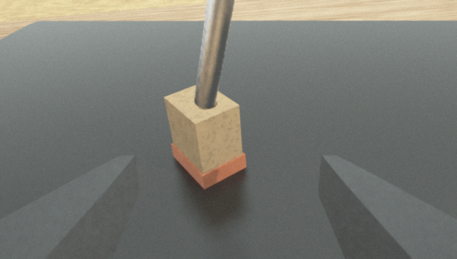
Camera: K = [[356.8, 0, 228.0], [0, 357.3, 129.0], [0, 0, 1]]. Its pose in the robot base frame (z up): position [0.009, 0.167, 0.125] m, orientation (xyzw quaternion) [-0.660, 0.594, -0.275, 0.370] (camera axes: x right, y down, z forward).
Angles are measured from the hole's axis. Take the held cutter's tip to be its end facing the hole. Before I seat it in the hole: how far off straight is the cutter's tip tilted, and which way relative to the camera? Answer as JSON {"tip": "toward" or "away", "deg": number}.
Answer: {"tip": "away", "deg": 10}

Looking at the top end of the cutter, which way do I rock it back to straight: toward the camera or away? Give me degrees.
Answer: Away from the camera, 10°

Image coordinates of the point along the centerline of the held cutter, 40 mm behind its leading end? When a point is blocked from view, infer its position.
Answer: [218, 15]

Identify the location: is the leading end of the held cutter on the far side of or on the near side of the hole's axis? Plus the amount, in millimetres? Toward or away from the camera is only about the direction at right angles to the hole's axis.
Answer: Near side, 16.1 mm

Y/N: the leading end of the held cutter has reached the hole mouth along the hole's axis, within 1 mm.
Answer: No

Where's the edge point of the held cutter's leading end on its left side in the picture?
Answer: [195, 102]

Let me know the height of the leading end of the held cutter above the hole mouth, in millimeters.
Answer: 9.8 mm

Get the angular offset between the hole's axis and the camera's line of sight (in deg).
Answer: 59°

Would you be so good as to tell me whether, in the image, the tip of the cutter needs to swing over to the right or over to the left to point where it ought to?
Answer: It needs to swing 13° over to the right.

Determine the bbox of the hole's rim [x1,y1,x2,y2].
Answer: [196, 98, 217, 109]

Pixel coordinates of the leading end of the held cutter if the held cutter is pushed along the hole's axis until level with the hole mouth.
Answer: [207, 122]

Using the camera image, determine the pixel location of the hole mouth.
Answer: [206, 103]

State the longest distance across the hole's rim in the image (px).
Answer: 20 px

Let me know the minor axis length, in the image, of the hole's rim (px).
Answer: 10 px

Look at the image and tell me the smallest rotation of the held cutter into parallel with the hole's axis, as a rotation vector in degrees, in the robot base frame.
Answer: [-15, 6, 0]

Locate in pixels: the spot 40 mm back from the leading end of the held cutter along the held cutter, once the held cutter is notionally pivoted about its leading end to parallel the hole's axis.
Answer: [191, 7]

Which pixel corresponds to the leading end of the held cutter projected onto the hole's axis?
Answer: [204, 85]

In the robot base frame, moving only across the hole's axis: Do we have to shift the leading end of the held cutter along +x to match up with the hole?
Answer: Yes

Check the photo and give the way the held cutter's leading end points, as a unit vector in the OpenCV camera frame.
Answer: [-0.17, 0.71, 0.68]

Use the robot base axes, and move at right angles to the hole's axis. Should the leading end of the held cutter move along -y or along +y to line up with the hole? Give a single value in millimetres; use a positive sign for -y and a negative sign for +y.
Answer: -3.2

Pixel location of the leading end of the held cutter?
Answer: [204, 103]
